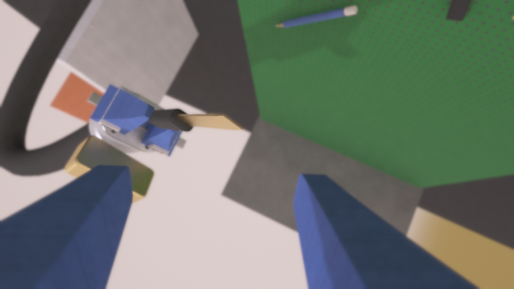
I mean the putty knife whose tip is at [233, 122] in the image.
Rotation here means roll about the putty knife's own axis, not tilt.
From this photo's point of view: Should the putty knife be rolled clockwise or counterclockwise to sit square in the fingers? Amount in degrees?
Counterclockwise, 4.1 degrees
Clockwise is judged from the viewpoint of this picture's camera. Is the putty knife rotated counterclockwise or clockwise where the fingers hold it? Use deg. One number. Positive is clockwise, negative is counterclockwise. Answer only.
+4.1
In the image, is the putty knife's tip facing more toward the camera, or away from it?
Toward
